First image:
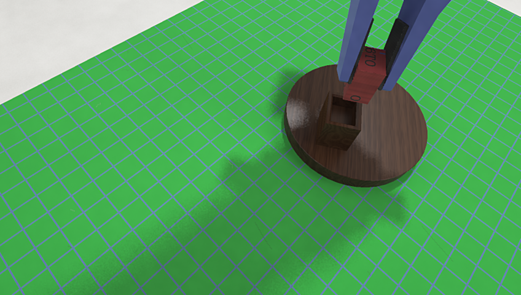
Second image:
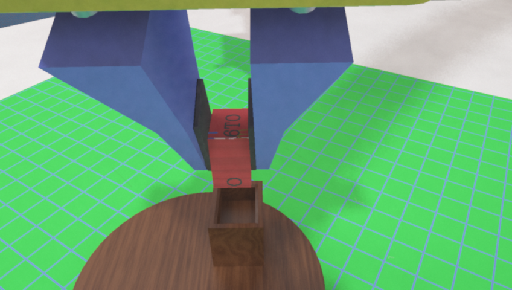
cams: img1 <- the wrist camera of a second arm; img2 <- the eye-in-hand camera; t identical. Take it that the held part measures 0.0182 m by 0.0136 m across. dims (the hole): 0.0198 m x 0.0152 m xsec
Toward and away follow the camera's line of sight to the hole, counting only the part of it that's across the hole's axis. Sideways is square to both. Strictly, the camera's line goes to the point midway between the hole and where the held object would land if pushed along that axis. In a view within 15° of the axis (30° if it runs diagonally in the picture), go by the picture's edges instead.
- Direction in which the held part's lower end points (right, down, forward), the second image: [0.02, 0.79, 0.61]
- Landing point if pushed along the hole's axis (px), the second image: (236, 203)
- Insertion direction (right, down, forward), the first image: [-0.06, 0.49, 0.87]
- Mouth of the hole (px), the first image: (344, 109)
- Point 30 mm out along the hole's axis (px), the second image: (232, 144)
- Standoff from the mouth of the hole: 18.0 mm
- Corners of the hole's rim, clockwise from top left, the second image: (220, 186), (255, 185), (255, 221), (216, 221)
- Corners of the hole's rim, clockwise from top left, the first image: (333, 95), (357, 100), (356, 125), (331, 119)
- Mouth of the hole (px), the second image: (236, 202)
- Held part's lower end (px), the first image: (355, 89)
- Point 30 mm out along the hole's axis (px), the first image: (363, 74)
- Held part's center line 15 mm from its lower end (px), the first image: (366, 70)
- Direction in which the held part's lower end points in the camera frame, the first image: [-0.06, 0.49, 0.87]
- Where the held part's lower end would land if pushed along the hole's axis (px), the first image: (345, 109)
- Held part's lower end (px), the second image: (233, 171)
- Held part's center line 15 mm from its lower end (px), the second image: (231, 139)
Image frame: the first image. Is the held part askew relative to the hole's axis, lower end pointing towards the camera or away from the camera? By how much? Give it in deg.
0°
